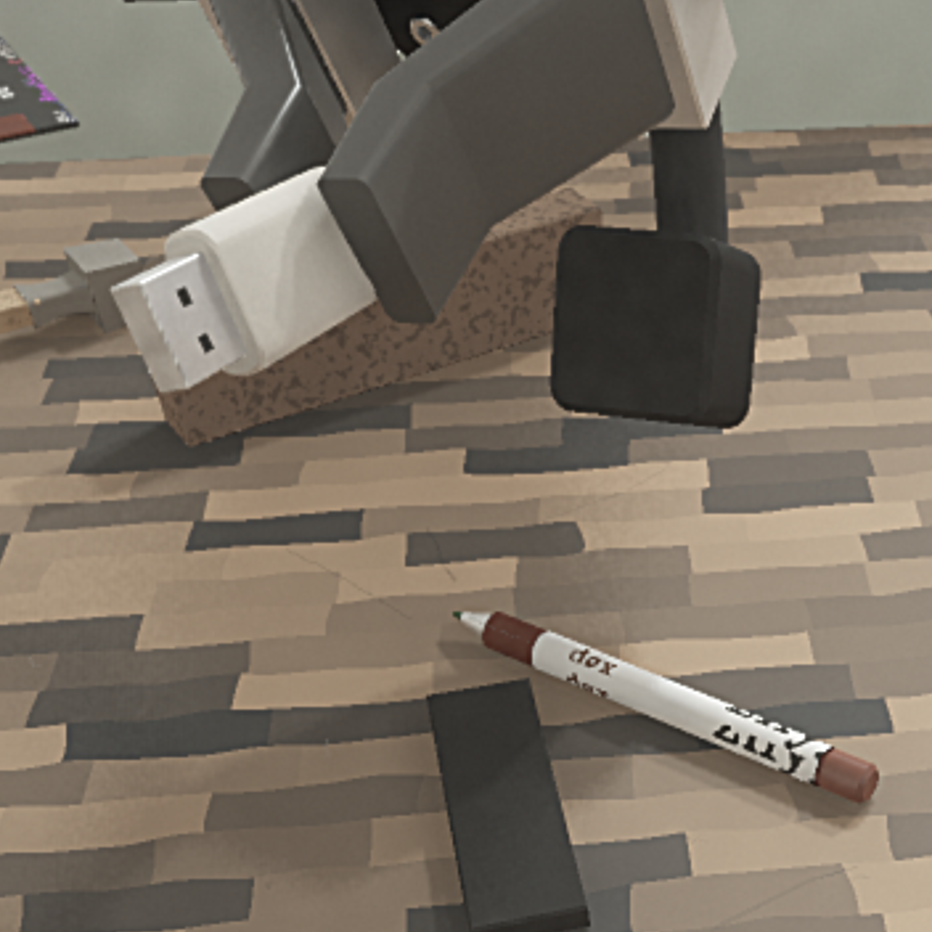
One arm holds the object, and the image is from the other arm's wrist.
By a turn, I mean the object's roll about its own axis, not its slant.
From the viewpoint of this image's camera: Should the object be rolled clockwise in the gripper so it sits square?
yes
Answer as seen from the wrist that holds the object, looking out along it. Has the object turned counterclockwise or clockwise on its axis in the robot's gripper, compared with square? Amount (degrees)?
clockwise, 11°
